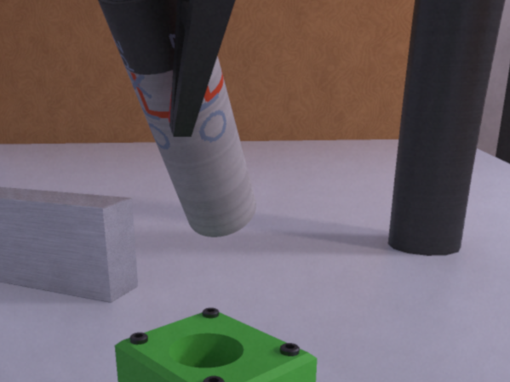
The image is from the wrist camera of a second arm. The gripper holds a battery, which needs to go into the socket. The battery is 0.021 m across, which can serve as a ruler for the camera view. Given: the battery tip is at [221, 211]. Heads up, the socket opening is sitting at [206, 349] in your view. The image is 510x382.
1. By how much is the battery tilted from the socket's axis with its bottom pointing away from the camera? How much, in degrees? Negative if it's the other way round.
31.1

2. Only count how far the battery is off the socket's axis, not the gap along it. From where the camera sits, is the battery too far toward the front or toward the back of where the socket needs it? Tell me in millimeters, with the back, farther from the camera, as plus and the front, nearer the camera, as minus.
+19 mm

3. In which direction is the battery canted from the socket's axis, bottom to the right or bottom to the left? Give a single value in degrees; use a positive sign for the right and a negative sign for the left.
13.3

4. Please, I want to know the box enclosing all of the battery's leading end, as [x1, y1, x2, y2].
[188, 186, 256, 238]

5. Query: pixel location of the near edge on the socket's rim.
[205, 368]

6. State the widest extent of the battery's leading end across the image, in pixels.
70

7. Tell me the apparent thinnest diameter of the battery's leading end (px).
48

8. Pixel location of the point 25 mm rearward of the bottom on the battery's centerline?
[200, 146]

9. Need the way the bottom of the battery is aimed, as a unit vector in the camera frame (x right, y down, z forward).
[0.28, 0.60, 0.75]

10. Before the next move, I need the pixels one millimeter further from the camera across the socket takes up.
1.6

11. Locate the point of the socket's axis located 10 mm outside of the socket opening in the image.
[205, 318]

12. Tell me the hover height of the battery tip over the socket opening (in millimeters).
36

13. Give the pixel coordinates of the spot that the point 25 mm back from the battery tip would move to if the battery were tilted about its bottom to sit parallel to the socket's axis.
[220, 125]

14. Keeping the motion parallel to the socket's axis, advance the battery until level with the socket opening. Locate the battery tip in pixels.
[223, 321]
